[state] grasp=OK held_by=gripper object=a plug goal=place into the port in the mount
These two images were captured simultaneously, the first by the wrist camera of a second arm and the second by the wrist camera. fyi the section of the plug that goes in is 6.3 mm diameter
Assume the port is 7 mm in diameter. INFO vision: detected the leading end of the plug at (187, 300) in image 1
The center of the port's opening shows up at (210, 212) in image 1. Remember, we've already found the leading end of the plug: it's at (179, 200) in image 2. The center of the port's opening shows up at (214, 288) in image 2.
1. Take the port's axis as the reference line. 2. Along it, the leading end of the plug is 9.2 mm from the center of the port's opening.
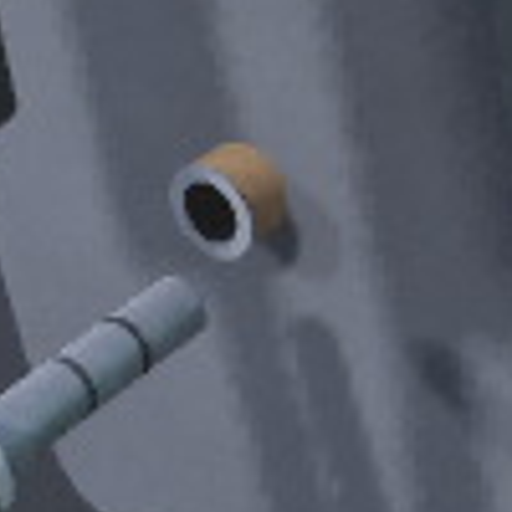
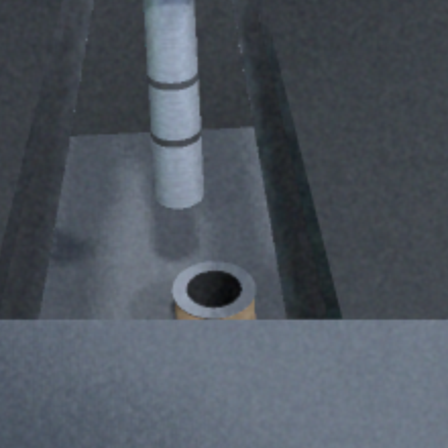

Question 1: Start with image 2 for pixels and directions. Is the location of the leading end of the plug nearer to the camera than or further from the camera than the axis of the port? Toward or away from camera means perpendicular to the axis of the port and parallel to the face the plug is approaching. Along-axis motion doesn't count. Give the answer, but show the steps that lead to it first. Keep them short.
Image 2: tip at (179, 200), port at (214, 288)
Image 1: tip at (187, 300), port at (210, 212)
Let g be the gap along the axis, d the offset away from image 2's camera, and s the offset to the right in image 2
s ≈ -3.8 mm
In image 2 it looks 10.0 mm out along the axis: 0.81 g + 0.59 d + 0.01 s = 10.0
In image 1 it looks 5.8 mm across the axis (down is positive): 0.86 d - 0.51 s = 5.8
Solving: g = 9.1 mm, d = 4.5 mm
Answer: Further
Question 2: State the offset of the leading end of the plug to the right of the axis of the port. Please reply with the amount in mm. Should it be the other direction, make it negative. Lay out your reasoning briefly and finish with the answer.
Tip at (179, 200), port at (214, 288)
Gap along the axis ≈ 9.2 mm
Pushed straight in, it lands at (183, 266)
Its miss has a component of 29.4 px to the left
Scale that way ≈ 7.84 px/mm
Offset = 29.4 / 7.84 = 3.8 mm
Answer: -3.8
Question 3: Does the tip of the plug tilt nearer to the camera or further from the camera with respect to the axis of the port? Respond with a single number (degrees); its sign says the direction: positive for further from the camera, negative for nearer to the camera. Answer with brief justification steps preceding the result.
Tip at (179, 200)
20 mm back along its center line: (171, 52)
If it were straight, that would be at (171, 52)
The difference has a component of 0.0 px further from the camera
At about 3.41 px/mm, that's 0.0 / 3.41 = 0.0 mm
Its tail end leans asin(0.0 / 20) = 0° that way
Answer: 0
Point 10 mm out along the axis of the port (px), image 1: (143, 258)
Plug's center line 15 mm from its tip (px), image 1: (83, 377)
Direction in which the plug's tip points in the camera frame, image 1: [0.51, -0.55, 0.66]
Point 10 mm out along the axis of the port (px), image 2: (210, 214)
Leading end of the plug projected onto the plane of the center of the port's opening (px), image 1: (247, 257)
